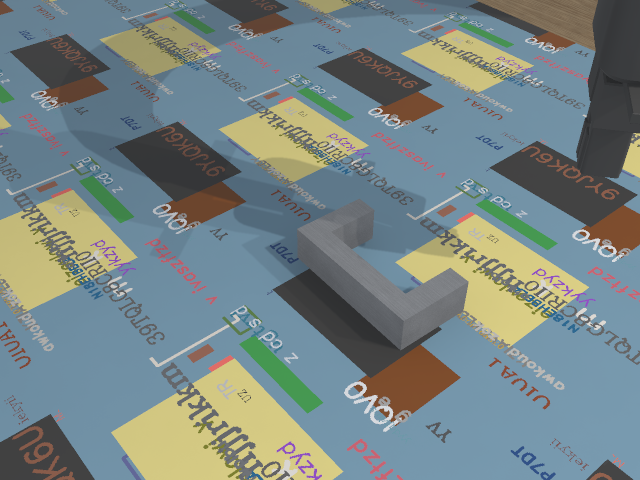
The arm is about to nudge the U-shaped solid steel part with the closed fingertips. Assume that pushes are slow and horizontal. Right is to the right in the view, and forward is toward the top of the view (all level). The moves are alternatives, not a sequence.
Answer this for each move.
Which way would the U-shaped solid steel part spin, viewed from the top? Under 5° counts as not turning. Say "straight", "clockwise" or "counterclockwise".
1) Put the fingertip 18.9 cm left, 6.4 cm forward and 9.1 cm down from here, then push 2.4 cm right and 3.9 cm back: straight
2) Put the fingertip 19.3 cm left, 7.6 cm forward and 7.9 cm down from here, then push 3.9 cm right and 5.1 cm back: straight
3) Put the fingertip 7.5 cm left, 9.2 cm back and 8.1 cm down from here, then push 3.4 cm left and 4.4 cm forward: straight
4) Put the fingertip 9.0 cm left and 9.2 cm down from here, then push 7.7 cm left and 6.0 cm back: clockwise
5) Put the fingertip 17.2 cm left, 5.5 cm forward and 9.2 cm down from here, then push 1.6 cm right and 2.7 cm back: straight
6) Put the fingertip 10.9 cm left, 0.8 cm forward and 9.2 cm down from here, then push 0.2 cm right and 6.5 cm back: clockwise
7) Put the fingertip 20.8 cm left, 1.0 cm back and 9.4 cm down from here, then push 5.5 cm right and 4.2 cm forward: clockwise
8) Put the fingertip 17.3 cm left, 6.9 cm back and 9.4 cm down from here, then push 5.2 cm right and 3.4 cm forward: counterclockwise
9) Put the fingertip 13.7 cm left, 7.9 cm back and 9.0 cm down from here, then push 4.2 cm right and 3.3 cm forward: counterclockwise
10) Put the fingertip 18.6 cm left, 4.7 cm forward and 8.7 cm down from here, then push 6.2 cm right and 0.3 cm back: clockwise
